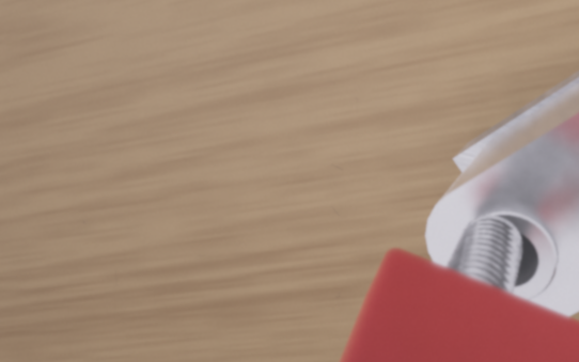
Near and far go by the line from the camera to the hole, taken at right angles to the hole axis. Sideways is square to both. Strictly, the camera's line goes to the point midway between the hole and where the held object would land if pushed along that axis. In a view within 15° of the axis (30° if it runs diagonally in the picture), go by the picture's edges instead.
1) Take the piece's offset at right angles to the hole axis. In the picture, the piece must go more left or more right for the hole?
More right

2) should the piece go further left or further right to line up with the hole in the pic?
further right

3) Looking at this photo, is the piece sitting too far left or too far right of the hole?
It's sitting too far left.

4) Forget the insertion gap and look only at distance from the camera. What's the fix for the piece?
Move it away from the camera.

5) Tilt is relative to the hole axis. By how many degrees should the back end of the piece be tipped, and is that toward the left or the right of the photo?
3°, toward the left.

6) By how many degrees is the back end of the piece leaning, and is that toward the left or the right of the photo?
3°, toward the right.
